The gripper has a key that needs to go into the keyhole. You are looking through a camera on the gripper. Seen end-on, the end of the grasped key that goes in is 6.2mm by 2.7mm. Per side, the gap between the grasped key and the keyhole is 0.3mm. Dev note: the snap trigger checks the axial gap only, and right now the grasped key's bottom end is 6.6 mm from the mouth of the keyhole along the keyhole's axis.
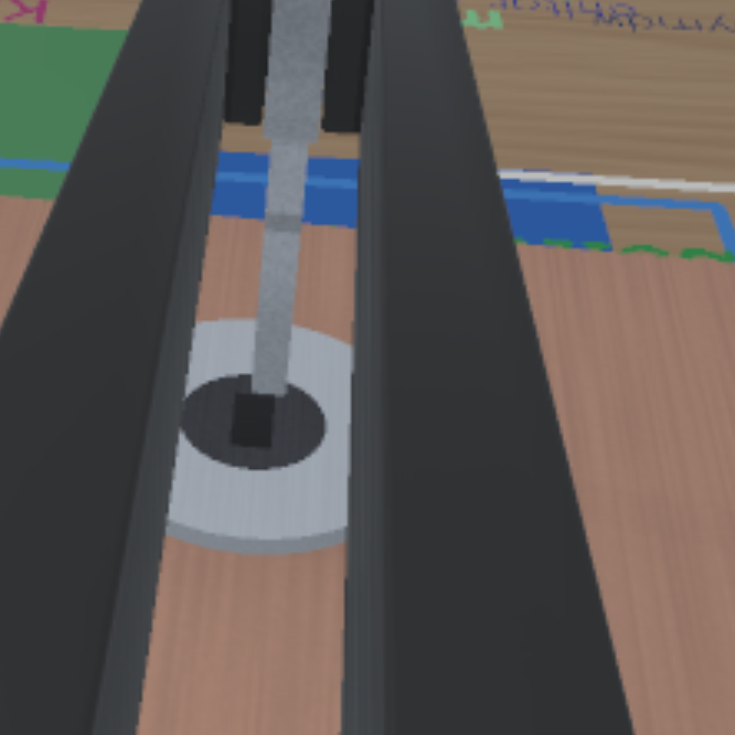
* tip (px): (268, 386)
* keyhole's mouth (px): (252, 420)
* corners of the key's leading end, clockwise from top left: (252, 377), (286, 381), (285, 395), (250, 392)
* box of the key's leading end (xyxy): [250, 377, 286, 395]
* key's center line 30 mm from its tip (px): (297, 53)
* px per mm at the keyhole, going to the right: 12.2
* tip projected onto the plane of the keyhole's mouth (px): (263, 451)
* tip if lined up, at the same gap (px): (258, 356)
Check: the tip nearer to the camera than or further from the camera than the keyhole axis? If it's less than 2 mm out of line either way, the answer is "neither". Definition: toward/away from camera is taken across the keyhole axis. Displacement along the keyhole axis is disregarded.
nearer
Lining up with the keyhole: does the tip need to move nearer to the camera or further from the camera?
further
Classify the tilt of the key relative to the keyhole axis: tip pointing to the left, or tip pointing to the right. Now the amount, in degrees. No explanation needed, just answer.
0.0°
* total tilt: 0.0°
